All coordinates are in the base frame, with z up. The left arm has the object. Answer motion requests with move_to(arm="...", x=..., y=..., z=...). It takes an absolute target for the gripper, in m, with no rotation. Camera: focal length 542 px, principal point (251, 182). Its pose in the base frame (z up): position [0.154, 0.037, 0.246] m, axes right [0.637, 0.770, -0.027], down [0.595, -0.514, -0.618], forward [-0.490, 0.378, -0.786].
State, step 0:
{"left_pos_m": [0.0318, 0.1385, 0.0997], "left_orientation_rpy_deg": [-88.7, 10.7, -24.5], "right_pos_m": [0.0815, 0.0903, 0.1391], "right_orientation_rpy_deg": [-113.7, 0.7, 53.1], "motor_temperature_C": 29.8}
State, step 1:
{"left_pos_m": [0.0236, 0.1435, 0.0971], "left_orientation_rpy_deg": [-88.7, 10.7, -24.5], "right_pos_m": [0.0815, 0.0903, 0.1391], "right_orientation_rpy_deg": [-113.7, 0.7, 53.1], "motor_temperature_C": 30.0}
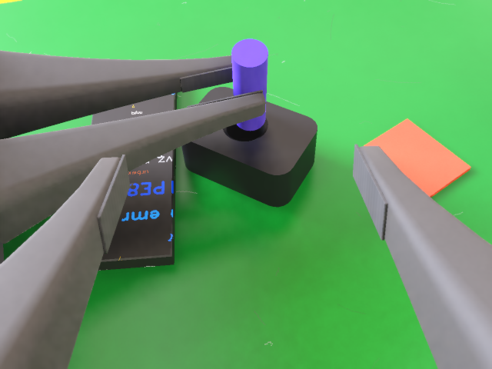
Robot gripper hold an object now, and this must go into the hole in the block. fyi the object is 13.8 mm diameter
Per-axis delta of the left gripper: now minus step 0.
[-0.0082, 0.0050, -0.0026]
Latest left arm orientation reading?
[-88.7, 10.7, -24.5]
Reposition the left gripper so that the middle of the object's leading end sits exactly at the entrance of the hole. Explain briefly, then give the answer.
Now at [0.0236, 0.1435, 0.0971]
Move by [0.0008, -0.0035, -0.0014]
x: 0.0236 + 0.0008 = 0.0244
y: 0.1435 - 0.0035 = 0.1400
z: 0.0971 - 0.0014 = 0.0957
=> move_to(arm="left", x=0.0244, y=0.1400, z=0.0957)
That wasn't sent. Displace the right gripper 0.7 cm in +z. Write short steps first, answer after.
Now at [0.0815, 0.0903, 0.1391]
Move by [0.0000, 0.0000, 0.0070]
x: 0.0815 + 0.0000 = 0.0815
y: 0.0903 + 0.0000 = 0.0903
z: 0.1391 + 0.0070 = 0.1461
=> move_to(arm="right", x=0.0815, y=0.0903, z=0.1461)
